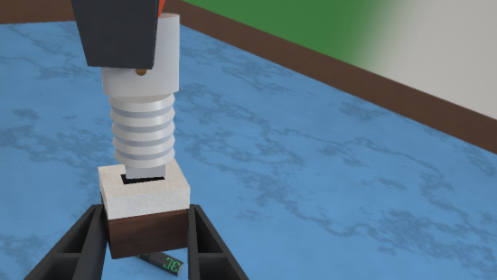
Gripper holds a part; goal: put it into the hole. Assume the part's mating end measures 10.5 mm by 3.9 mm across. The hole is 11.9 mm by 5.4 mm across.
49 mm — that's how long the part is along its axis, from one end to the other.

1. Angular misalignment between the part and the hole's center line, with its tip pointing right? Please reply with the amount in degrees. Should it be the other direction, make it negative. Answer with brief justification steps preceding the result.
Tip at (145, 174)
20 mm back along its center line: (142, 102)
If it were straight, that would be at (143, 102)
The difference has a component of 1.3 px left
At about 4.13 px/mm, that's 1.3 / 4.13 = 0.3 mm
Its tail end leans asin(0.3 / 20) = 1° that way, so its tip points right
So: 1
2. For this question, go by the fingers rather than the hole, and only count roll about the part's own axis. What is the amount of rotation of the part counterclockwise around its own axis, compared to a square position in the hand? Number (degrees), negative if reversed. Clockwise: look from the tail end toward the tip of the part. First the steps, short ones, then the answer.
Across its tip, its midline runs from (126, 175) to (163, 173)
Square in the fingers, that would run from (127, 173) to (163, 174)
So it's rolled about 11° counterclockwise
So: 11
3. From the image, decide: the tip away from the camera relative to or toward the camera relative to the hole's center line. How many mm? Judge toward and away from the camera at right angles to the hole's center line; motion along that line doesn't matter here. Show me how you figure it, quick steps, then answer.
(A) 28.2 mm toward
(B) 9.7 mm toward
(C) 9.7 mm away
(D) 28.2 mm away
Tip at (145, 174), hole at (142, 177)
Gap along the axis ≈ 6.8 mm
Pushed straight in, it lands at (145, 195)
Its miss has a component of 18.3 px toward the camera
Scale that way ≈ 1.89 px/mm
Offset = 18.3 / 1.89 = 9.7 mm
So: B
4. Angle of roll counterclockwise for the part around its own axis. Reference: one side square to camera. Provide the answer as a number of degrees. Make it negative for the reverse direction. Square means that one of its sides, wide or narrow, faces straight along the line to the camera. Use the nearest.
3
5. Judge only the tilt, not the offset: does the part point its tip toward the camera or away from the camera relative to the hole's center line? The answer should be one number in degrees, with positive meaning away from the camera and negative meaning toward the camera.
-1
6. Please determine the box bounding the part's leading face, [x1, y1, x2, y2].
[126, 169, 164, 178]
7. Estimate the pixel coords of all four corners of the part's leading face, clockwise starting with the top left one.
(126, 171), (162, 169), (164, 176), (127, 178)
